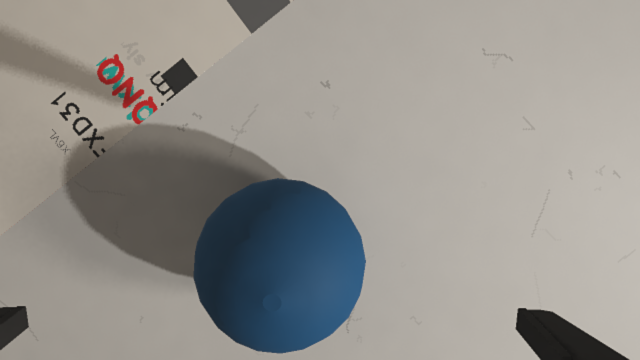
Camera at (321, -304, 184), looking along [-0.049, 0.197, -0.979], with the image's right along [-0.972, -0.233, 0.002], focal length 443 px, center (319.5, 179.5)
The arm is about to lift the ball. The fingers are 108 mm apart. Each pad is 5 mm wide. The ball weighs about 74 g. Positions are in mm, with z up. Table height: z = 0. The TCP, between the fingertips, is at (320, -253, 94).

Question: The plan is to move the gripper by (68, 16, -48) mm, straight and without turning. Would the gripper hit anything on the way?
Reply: Yes.

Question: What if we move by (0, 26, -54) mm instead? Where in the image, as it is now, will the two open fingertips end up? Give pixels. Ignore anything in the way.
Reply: (119, 303) and (425, 304)

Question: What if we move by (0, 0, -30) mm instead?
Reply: (94, 264) and (471, 265)

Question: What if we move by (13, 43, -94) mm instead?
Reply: (124, 289) and (365, 291)

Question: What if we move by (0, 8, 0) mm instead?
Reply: (25, 346) and (504, 348)

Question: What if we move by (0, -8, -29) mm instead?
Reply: (97, 238) and (480, 240)
